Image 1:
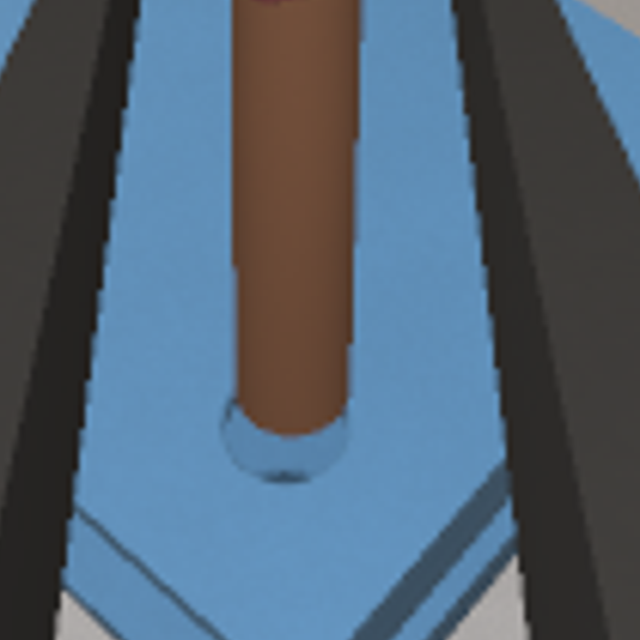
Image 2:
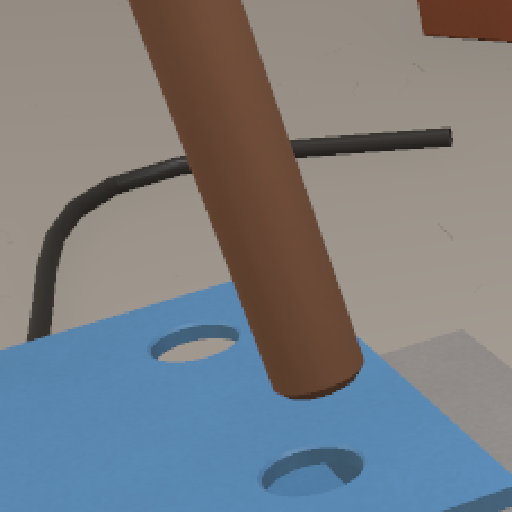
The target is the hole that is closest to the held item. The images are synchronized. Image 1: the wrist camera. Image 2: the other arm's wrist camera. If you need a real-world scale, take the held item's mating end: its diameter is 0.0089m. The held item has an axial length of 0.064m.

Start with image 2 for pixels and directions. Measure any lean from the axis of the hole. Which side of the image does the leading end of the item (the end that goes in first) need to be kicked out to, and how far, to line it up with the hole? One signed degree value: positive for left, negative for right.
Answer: 7°
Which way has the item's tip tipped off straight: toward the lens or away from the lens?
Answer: Toward the lens, by 5°.
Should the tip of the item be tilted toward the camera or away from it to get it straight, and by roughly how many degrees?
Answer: Away from the camera, 5°
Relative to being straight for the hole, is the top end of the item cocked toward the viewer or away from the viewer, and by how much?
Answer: Away from the viewer, 5°
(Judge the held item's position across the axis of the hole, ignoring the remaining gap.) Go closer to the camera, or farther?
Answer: Farther.
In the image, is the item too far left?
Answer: No
